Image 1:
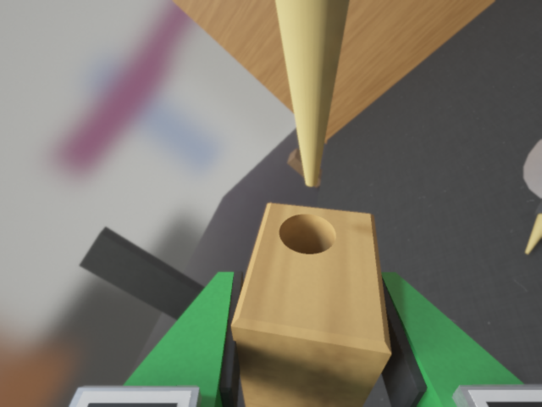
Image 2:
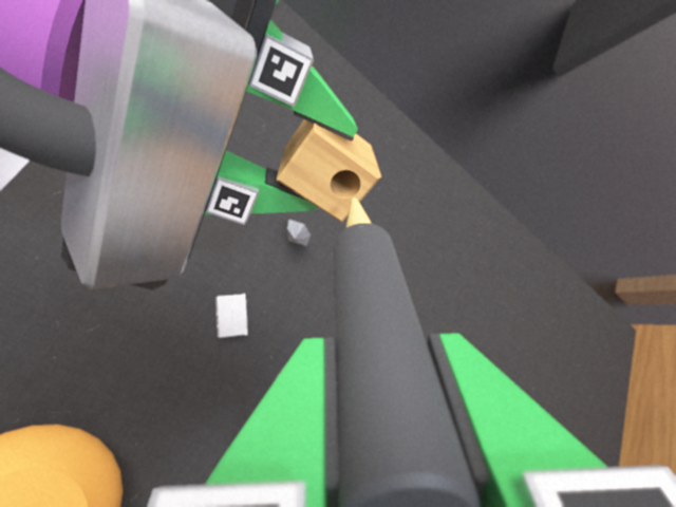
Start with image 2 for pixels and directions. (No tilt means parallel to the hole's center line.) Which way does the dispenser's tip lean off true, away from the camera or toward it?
Away

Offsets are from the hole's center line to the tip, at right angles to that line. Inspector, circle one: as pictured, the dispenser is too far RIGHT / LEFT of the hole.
Right

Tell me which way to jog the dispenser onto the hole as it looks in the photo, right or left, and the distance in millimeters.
Left, 2.5 millimeters

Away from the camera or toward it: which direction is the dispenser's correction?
Toward the camera.
